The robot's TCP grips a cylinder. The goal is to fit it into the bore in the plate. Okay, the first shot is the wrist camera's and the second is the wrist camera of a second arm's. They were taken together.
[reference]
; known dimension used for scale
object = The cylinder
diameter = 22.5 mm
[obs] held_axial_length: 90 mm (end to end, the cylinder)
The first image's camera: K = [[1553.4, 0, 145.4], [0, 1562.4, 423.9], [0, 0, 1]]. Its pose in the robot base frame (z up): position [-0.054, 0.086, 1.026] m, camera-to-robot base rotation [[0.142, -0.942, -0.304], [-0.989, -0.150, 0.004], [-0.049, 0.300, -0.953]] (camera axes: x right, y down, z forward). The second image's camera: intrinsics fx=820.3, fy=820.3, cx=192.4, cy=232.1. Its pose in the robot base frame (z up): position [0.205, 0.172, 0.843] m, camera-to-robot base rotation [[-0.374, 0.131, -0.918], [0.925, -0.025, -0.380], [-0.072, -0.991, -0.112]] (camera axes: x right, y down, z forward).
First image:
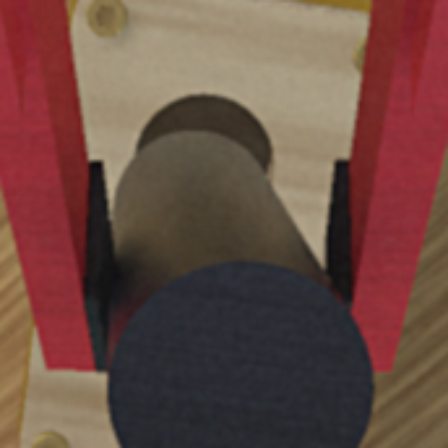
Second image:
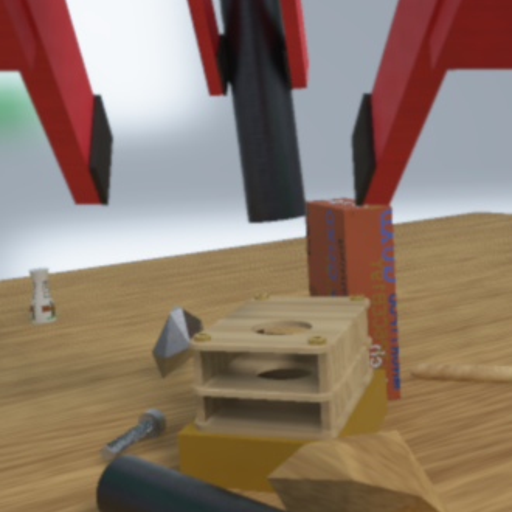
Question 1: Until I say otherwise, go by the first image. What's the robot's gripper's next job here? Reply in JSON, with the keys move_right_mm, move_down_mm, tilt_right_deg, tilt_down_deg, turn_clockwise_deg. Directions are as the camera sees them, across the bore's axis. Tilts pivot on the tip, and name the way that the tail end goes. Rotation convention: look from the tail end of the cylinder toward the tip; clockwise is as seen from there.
{"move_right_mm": 0.9, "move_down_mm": -0.5, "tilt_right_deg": -4, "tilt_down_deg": 0, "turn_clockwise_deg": 0}
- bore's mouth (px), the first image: (203, 165)
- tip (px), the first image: (192, 212)
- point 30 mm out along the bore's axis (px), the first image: (200, 195)
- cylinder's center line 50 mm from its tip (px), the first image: (213, 290)
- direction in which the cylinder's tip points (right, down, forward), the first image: [-0.02, -0.30, 0.95]
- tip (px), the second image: (277, 218)
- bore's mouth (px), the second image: (281, 327)
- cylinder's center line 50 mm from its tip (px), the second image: (260, 85)
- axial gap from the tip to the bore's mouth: 41.9 mm
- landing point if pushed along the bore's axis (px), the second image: (284, 327)
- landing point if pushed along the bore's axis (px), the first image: (198, 168)
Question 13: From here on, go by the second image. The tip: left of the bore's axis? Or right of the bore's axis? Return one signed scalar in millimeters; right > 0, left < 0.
1.0
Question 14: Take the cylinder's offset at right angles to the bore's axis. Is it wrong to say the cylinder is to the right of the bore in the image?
No
